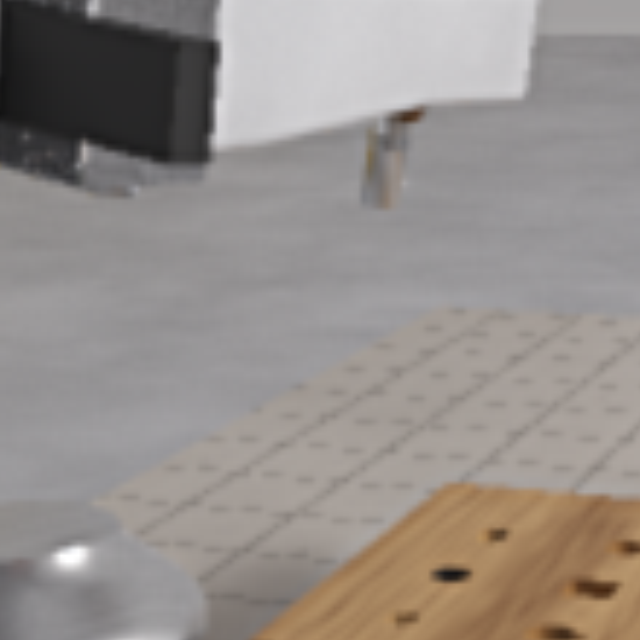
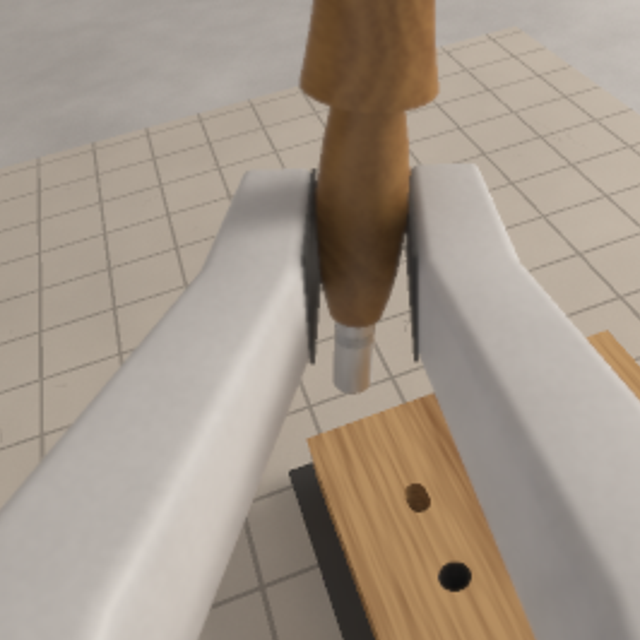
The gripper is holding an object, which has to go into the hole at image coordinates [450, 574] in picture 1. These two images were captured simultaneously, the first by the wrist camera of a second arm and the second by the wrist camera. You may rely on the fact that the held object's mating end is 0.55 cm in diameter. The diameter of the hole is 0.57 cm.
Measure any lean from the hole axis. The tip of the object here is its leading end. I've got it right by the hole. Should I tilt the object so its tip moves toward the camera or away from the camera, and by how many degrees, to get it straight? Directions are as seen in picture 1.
Tip toward the camera, 5°
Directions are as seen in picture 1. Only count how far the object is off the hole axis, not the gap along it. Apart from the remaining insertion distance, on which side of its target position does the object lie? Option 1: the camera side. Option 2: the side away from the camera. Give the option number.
2
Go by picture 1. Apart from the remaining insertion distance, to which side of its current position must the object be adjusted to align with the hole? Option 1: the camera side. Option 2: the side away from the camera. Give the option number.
1
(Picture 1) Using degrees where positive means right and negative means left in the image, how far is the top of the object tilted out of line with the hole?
11°
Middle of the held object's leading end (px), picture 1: [379, 204]
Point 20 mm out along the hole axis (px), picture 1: [448, 437]
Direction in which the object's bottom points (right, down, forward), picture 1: [-0.18, 0.92, 0.35]
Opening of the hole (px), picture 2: [454, 576]
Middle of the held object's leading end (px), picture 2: [351, 381]
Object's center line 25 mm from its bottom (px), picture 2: [360, 233]
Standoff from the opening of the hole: 52 mm
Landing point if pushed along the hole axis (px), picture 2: [398, 589]
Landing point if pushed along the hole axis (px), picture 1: [389, 563]
